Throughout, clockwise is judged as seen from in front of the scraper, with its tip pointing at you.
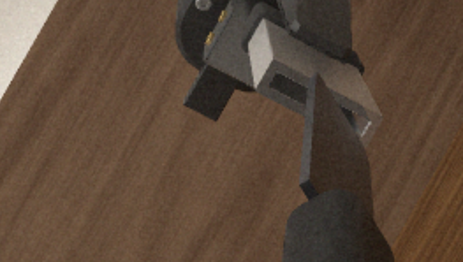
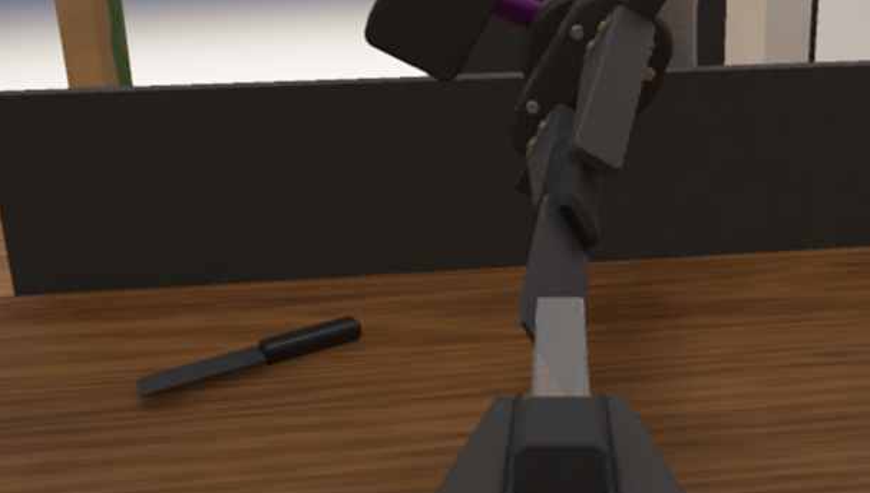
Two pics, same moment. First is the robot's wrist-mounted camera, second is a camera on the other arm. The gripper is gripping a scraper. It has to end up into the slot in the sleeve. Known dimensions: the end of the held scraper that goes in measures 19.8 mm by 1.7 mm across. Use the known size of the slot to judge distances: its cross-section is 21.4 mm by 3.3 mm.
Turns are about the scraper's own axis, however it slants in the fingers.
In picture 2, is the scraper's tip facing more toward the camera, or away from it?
Toward

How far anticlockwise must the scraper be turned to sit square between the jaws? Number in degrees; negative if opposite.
30.1

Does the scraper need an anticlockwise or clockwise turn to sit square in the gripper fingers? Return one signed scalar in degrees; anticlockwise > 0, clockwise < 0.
30.1
